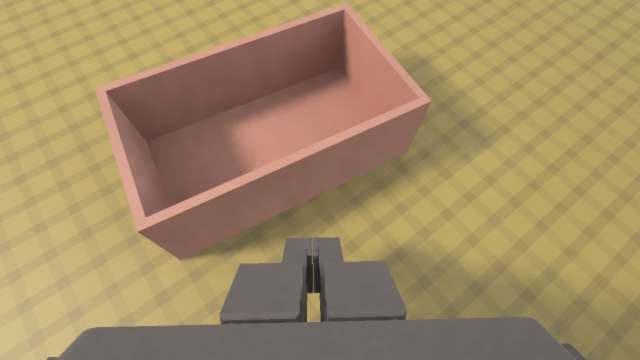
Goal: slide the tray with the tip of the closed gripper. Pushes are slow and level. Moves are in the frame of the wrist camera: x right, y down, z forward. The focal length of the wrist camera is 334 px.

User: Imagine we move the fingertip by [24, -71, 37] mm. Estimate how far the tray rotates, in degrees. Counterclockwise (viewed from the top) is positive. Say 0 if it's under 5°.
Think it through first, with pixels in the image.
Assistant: The push goes from [312, 255] to [362, 96].
In the image, it goes mostly up.
The center of mass is at [270, 130]. Projected to the push's height, it's at [266, 111].
The push's line passes right of the center of mass.
Pushing up, right of the center of mass, turns it counterclockwise.
Answer: 24
